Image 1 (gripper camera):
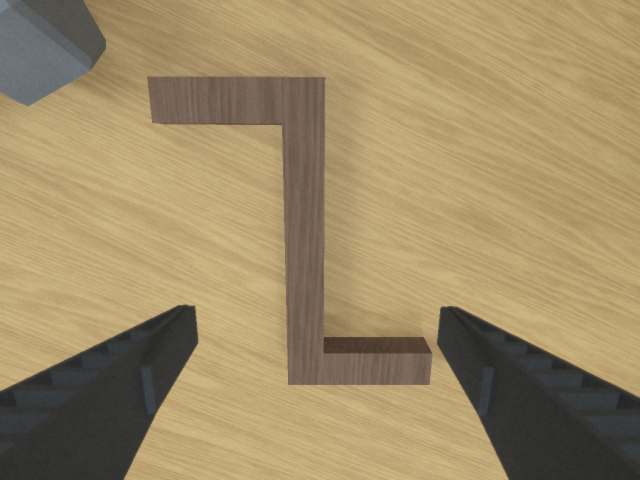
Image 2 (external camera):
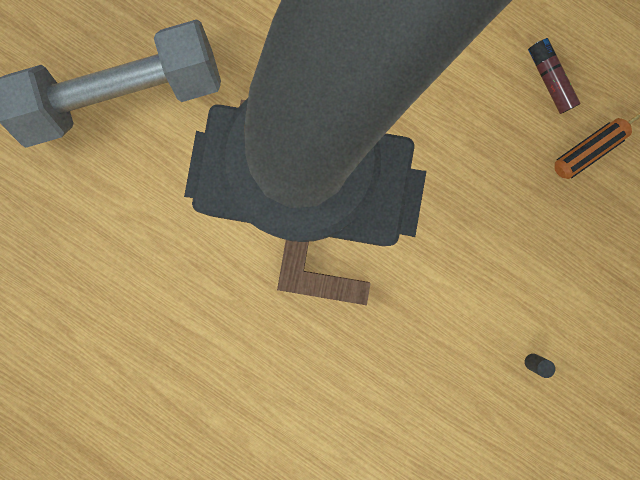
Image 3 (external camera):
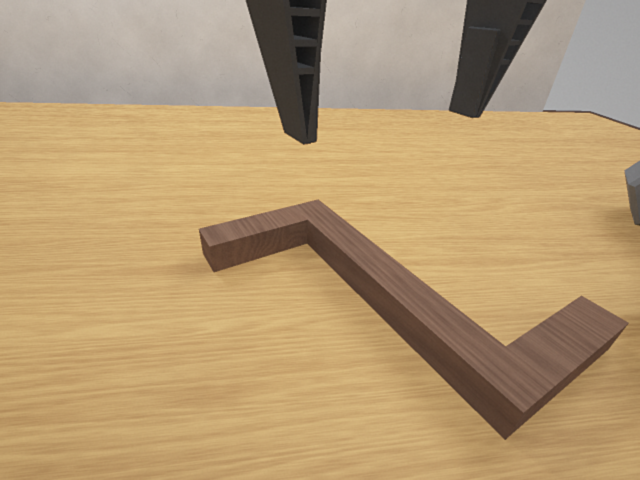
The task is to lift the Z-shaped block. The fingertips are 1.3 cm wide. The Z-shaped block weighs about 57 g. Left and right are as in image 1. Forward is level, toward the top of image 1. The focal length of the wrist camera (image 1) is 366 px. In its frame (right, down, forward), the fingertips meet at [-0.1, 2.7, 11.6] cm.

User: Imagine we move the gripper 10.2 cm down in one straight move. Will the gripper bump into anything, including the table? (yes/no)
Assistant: yes

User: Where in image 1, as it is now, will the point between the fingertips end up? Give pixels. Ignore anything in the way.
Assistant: [318, 239]

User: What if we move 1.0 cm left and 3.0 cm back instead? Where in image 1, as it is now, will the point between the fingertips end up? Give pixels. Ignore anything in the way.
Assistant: [288, 404]

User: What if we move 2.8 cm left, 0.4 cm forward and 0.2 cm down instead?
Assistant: [231, 310]

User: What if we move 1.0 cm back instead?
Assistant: [318, 352]
